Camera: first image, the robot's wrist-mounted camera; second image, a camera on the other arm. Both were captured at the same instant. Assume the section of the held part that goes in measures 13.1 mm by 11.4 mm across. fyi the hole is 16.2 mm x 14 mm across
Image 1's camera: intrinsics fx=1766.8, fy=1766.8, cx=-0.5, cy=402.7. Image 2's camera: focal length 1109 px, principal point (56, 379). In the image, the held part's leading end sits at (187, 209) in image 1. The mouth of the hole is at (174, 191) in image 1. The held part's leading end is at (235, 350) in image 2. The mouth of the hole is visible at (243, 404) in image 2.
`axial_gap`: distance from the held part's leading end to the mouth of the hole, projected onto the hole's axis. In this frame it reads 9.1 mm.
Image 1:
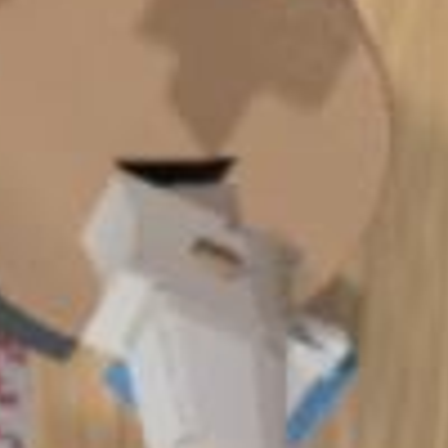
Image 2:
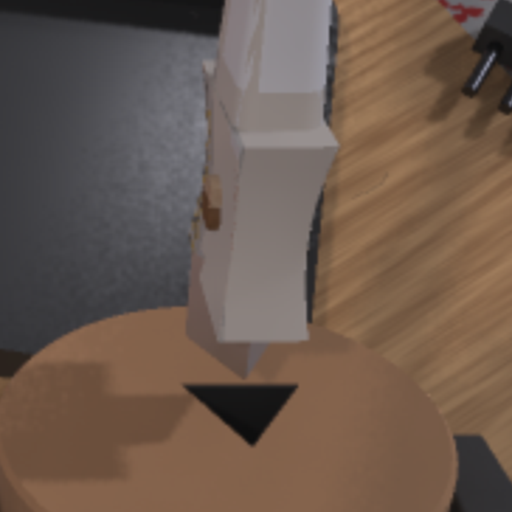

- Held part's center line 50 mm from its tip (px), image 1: (212, 411)
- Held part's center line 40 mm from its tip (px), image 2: (268, 69)
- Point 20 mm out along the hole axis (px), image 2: (258, 282)
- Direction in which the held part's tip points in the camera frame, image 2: [0.00, 0.81, 0.58]
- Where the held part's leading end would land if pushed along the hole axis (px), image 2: (229, 404)
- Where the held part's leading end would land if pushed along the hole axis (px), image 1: (182, 180)
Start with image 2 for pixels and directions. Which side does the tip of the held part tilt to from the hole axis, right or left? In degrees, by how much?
0°
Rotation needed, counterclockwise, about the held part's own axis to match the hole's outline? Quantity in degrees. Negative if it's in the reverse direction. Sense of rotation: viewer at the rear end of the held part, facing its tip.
-3
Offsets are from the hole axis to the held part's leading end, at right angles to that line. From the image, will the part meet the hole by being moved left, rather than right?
No
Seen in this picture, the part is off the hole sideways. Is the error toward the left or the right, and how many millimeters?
Toward the left, 2 mm
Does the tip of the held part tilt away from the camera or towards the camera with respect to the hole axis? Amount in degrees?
Away, 1°
